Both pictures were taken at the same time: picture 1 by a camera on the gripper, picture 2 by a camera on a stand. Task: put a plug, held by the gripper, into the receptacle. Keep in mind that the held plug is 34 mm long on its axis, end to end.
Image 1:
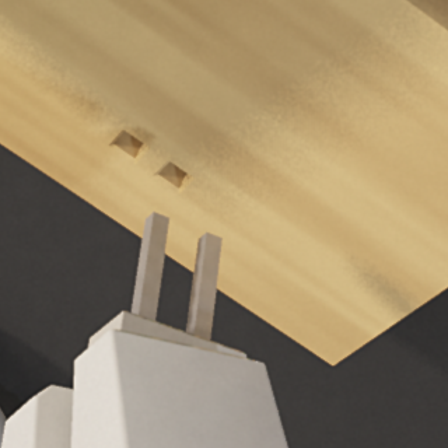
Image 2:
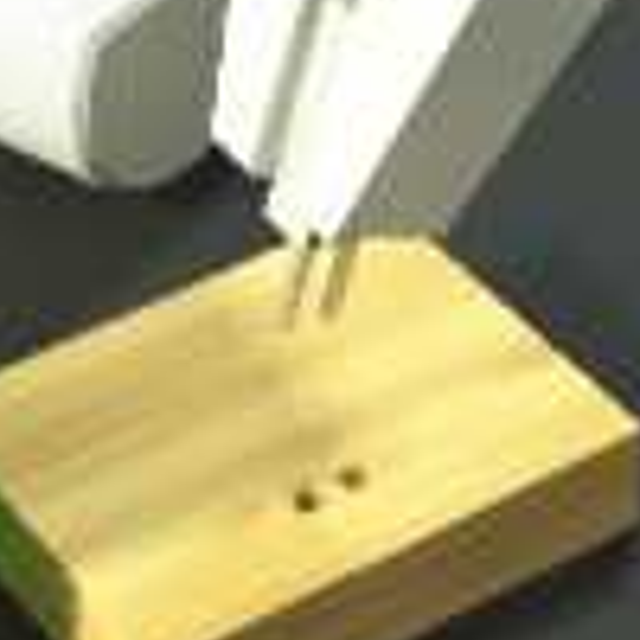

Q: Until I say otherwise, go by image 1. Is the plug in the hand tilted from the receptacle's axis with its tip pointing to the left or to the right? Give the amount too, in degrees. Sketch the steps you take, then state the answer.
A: Tip at [184, 228]
10 mm back along its center line: [169, 333]
If it were straight, that would be at [143, 316]
The difference has a component of 31.8 px to the right
At about 12.42 px/mm, that's 31.8 / 12.42 = 2.6 mm
Its back end leans asin(2.6 / 10) = 15° that way, so its tip points to the left
=> left, 15°
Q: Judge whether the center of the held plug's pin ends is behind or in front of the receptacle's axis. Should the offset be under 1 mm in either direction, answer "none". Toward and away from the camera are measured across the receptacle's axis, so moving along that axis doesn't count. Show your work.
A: Image 1: tip at [184, 228], receptacle at [151, 162]
Image 2: tip at [303, 323], receptacle at [331, 488]
Let g be the gap along the axis, d the offset away from image 1's camera, and s the offset to the right in image 1
s ≈ 5.2 mm
In image 1 it looks 3.7 mm out along the axis: 0.75 g + 0.66 d - 0.02 s = 3.7
In image 2 it looks 15.1 mm out along the axis: 0.74 g - 0.47 d + 0.48 s = 15.1
Solving: g = 12.0 mm, d = -7.9 mm
=> in front
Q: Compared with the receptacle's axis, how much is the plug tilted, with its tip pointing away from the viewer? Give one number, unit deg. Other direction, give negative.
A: -7
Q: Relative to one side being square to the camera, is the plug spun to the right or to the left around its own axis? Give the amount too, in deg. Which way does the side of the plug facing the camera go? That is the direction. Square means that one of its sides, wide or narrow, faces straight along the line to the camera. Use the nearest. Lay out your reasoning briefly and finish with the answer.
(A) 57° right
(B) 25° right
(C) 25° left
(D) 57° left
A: Across its tip, its midline runs from [149, 215] to [218, 241]
Square to the camera, that would run from [145, 223] to [223, 233]
So it's rolled about 25° to the right
=> B
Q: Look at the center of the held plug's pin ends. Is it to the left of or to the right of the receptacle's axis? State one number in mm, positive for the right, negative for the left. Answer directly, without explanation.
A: 5.2
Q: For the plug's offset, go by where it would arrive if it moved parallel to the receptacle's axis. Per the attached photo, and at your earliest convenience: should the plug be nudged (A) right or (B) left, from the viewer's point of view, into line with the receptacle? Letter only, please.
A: B
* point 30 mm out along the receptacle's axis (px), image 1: [26, 412]
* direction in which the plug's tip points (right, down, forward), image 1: [0.12, -0.87, 0.48]
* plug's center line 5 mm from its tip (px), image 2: [316, 279]
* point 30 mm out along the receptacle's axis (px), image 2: [324, 232]
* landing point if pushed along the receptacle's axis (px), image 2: [306, 422]
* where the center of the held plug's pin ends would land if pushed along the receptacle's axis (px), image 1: [228, 133]
